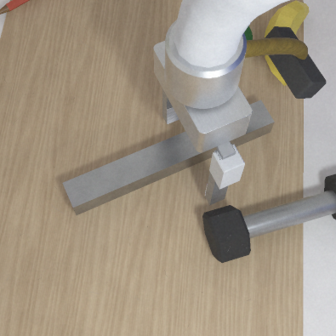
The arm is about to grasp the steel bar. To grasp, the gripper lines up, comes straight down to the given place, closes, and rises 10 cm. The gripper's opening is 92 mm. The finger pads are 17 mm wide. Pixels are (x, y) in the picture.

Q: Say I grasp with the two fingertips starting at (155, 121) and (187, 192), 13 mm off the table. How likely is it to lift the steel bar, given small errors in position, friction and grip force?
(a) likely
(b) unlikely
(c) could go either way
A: c
